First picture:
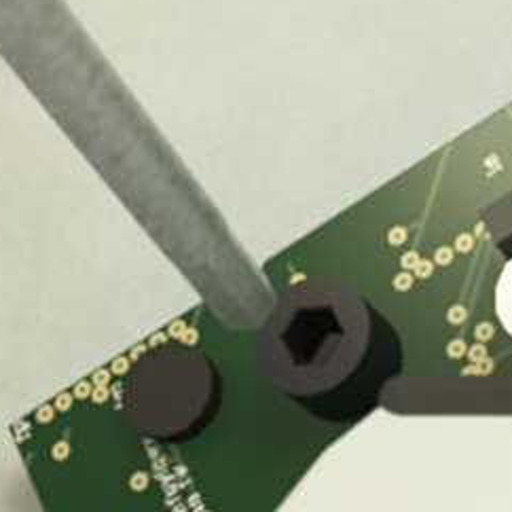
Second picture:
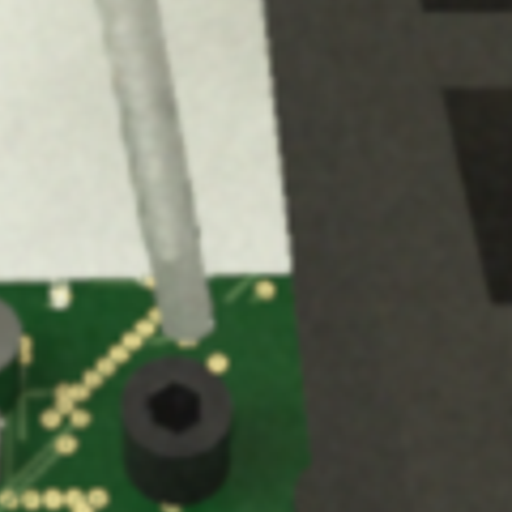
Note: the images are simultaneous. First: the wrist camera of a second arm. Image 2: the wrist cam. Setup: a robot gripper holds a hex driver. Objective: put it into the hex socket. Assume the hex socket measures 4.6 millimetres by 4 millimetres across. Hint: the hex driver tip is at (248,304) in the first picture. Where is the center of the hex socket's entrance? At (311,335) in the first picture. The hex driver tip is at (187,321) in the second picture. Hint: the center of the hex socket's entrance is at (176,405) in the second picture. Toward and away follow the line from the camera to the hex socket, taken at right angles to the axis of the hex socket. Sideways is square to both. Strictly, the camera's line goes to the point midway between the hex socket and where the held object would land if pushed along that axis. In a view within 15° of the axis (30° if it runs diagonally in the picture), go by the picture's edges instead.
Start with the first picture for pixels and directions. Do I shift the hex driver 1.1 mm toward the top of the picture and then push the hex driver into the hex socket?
No. Swing the hex driver's tail end 7 deg toward the bottom of the picture and 2 deg away from the viewer, pivoting on its tip. Then make that move, and guide it straight in.
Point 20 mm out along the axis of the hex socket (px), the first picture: (175,220)
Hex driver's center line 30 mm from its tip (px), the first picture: (59,62)
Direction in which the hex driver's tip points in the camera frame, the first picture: [0.23, 0.32, 0.92]
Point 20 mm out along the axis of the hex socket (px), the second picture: (175,230)
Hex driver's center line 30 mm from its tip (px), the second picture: (134,45)
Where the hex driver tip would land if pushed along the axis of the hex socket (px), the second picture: (187,396)
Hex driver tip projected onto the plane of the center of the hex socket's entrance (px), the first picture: (304,350)

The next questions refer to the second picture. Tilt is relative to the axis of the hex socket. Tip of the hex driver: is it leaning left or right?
Right.

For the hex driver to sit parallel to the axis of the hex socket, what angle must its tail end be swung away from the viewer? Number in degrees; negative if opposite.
1

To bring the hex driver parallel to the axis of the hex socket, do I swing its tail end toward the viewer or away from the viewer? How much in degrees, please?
Away, 1 deg
